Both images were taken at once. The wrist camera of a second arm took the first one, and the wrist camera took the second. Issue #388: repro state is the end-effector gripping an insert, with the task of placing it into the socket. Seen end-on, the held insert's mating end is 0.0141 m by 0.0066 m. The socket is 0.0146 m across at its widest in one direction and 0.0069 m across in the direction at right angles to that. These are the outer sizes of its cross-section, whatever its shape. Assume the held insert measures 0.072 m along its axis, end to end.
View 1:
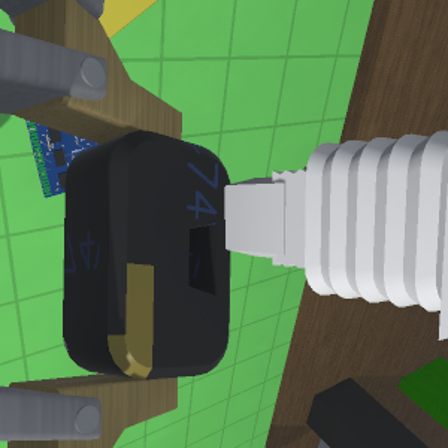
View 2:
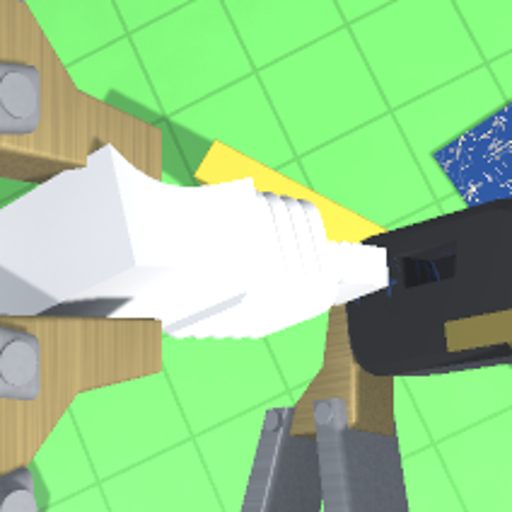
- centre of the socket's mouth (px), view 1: [203, 258]
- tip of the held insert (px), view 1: [238, 217]
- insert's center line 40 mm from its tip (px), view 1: [434, 222]
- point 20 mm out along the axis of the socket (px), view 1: [275, 251]
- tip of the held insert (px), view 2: [359, 278]
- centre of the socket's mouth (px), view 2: [427, 265]
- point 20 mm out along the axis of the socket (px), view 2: [360, 255]
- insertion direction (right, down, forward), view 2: [0.67, 0.03, 0.74]
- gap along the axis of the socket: 13 mm
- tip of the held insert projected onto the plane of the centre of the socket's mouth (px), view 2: [401, 283]
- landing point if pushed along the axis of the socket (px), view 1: [194, 224]

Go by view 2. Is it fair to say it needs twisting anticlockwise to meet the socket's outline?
No

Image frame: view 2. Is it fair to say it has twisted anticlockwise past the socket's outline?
Yes

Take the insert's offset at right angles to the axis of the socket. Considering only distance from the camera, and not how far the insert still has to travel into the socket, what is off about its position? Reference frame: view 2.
It is too far from the camera

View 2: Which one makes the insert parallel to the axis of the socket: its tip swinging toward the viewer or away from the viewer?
toward

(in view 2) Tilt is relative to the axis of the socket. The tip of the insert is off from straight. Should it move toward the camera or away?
toward

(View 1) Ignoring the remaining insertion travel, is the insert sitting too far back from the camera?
No.

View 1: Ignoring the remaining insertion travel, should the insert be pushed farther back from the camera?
Yes.
